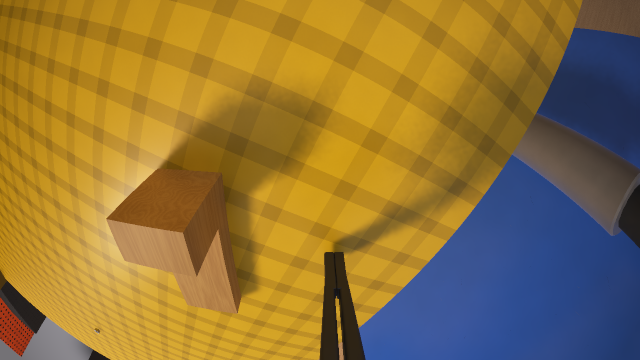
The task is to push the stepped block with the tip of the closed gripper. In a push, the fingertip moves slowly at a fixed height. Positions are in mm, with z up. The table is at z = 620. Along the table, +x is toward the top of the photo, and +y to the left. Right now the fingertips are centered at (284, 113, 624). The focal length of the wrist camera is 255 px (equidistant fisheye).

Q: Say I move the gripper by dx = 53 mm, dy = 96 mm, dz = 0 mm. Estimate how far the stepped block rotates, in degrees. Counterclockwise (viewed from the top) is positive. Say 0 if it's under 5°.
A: 41

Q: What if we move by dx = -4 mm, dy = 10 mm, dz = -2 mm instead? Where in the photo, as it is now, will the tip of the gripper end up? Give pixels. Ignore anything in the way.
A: (318, 260)

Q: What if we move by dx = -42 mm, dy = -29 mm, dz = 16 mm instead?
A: (374, 312)

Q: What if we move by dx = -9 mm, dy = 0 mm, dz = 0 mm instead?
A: (333, 267)
